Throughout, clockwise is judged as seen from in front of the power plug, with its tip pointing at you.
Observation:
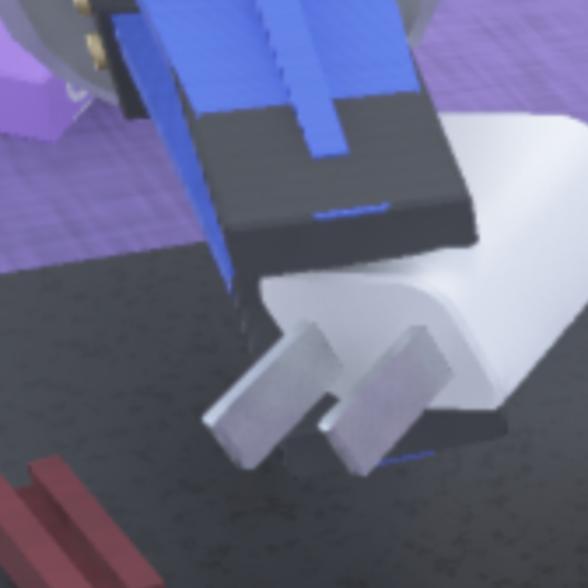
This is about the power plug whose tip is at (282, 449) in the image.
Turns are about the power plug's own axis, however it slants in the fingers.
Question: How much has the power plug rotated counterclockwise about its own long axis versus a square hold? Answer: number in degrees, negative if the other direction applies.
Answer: 22
